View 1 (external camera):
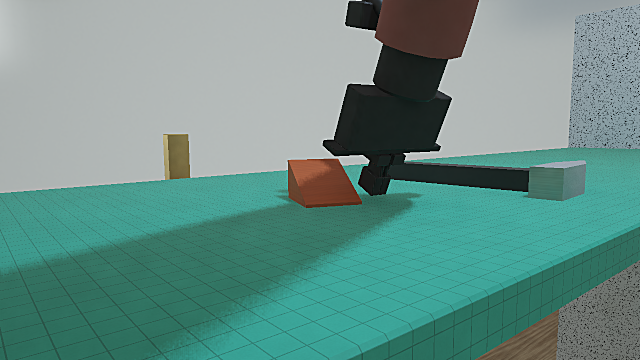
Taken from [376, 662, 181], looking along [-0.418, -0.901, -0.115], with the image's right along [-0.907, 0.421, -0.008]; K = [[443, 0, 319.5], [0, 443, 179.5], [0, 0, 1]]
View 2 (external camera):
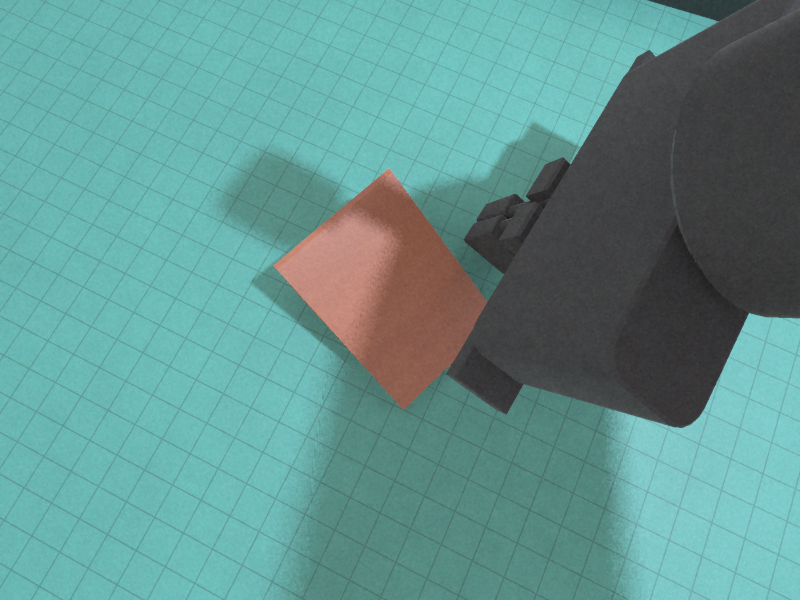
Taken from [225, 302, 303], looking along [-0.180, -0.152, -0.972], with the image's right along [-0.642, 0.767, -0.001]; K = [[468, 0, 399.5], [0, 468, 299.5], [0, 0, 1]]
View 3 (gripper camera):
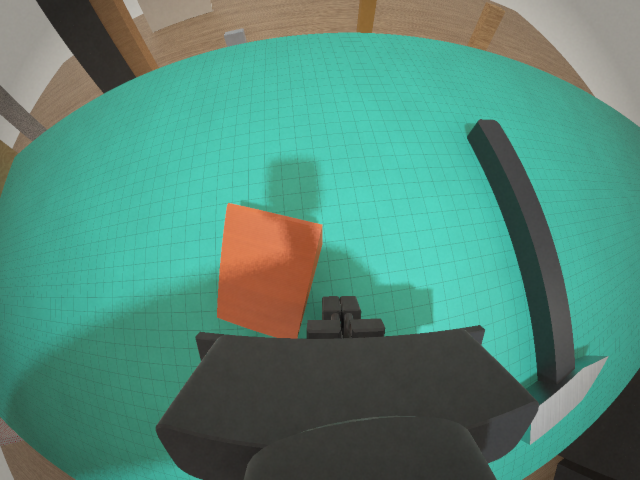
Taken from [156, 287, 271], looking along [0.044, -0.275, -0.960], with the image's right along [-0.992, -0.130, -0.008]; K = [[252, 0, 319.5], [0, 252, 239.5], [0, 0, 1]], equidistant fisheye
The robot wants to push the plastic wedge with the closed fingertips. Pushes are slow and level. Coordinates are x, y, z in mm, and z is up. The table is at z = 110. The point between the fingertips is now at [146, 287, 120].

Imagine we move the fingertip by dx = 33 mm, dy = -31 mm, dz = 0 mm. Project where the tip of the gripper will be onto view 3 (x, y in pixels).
[290, 256]

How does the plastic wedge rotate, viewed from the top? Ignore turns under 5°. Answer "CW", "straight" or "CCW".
CCW
